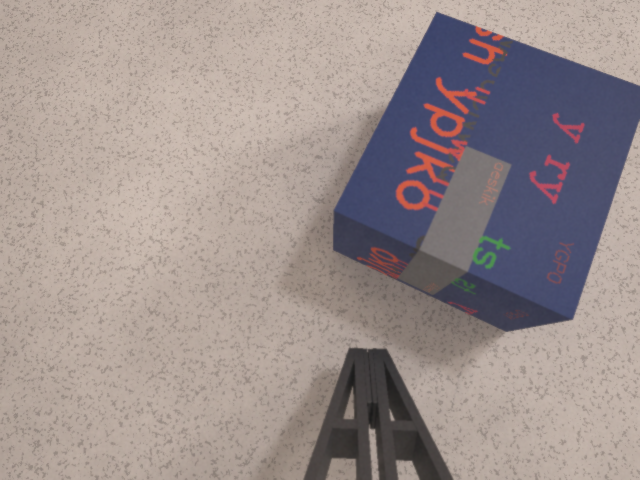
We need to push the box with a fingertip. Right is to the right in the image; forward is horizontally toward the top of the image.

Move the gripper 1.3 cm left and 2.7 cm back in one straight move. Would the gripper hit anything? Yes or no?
No
